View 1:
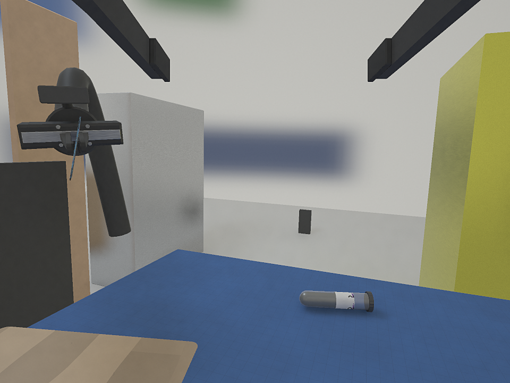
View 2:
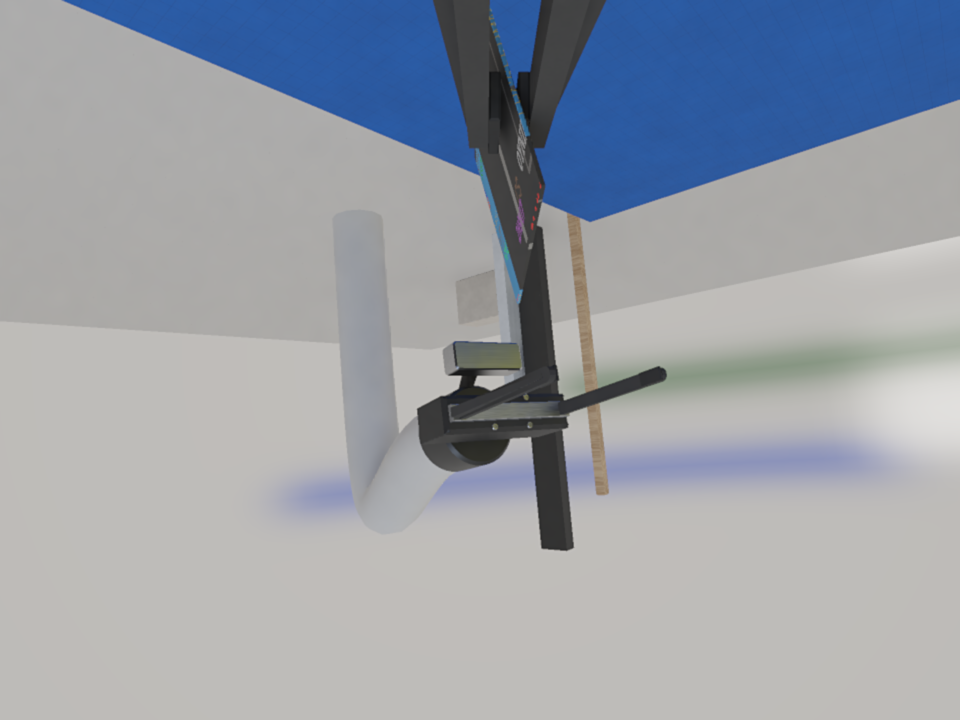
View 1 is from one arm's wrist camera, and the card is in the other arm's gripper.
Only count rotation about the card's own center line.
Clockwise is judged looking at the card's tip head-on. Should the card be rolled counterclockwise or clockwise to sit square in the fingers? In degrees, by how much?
counterclockwise, 15°

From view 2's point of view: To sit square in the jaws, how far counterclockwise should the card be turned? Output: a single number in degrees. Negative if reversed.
-15

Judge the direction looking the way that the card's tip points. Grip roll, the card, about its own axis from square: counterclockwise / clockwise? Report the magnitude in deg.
counterclockwise, 15°

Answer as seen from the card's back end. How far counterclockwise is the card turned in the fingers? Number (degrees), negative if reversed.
15
